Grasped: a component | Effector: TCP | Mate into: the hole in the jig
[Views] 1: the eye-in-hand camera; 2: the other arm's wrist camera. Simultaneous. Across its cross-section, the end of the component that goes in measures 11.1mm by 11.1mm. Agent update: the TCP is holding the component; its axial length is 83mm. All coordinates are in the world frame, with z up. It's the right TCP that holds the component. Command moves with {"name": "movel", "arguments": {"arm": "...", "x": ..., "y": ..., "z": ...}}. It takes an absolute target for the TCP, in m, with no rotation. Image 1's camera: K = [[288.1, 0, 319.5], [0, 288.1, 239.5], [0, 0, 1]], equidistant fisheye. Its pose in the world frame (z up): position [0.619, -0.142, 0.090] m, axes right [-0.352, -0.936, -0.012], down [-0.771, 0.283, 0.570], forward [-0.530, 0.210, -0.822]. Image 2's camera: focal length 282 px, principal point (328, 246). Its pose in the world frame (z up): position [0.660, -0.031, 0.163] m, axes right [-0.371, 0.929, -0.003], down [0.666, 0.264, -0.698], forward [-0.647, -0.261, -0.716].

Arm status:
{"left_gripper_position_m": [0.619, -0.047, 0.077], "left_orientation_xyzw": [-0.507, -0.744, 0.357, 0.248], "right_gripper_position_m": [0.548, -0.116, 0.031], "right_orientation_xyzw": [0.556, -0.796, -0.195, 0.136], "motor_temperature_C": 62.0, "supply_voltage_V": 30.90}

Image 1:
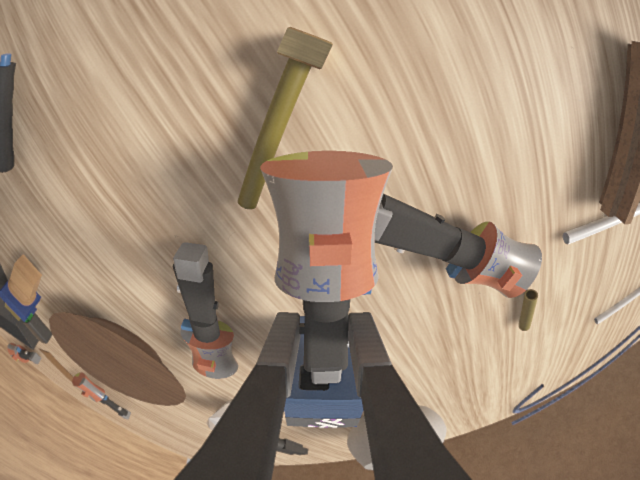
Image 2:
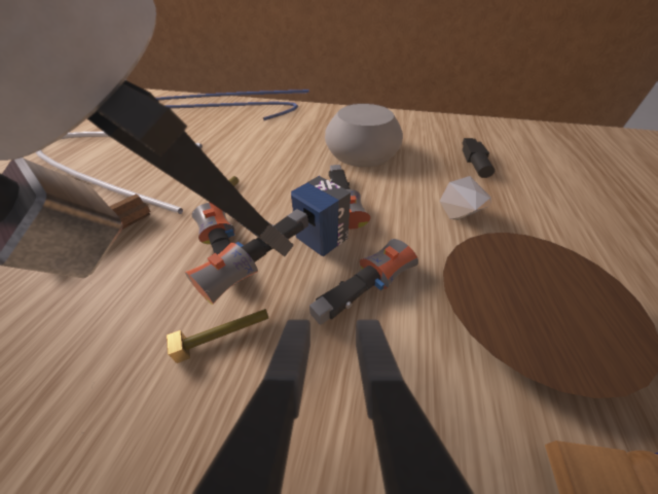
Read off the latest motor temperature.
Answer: 62.0 C
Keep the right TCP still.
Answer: {"name": "movel", "arguments": {"arm": "right", "x": 0.548, "y": -0.116, "z": 0.031}}
